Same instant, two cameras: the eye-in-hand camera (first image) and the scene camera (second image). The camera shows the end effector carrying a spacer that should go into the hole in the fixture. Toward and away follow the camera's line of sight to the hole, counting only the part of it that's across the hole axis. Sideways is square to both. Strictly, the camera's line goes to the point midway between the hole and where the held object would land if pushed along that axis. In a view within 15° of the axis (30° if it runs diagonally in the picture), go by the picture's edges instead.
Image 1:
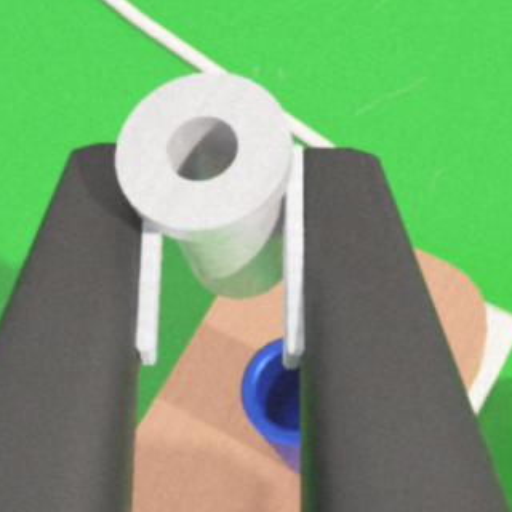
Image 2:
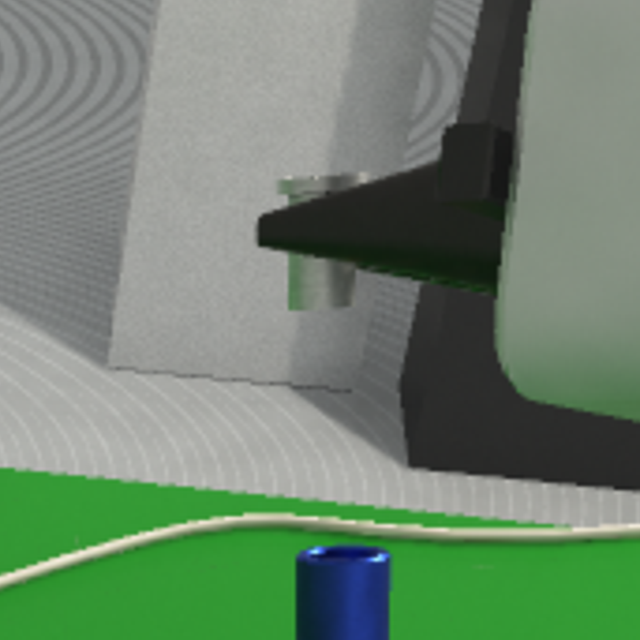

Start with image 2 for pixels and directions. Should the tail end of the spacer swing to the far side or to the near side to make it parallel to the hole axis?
Near side

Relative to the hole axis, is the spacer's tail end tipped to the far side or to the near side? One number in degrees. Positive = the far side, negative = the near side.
2.4

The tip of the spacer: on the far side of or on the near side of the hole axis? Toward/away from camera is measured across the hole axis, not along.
Far side

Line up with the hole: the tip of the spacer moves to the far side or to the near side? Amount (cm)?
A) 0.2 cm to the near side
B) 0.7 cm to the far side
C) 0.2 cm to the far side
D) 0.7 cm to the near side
A

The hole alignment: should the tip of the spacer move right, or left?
Right

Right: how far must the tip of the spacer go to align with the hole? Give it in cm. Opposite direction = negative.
0.3
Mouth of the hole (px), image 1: (295, 388)
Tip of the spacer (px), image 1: (241, 248)
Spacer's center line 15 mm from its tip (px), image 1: (208, 163)
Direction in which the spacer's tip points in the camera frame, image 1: [0.20, 0.40, 0.89]
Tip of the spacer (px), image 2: (321, 307)
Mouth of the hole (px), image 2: (342, 552)
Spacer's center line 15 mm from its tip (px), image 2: (321, 193)
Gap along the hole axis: 3.3 cm
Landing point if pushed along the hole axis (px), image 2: (319, 550)
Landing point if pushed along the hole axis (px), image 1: (297, 356)
